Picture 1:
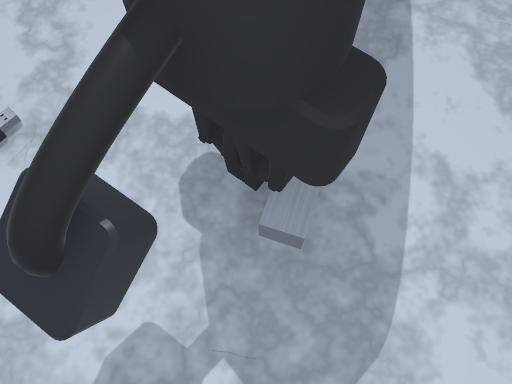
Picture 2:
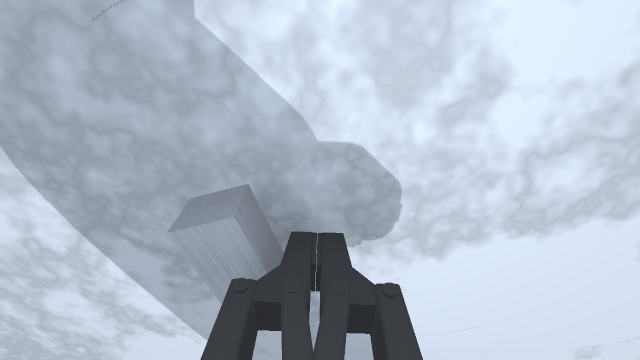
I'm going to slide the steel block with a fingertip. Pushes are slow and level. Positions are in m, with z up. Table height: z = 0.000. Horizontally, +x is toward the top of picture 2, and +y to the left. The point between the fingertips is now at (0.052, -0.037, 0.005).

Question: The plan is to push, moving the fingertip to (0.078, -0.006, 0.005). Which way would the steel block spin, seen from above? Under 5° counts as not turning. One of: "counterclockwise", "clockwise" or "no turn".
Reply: counterclockwise
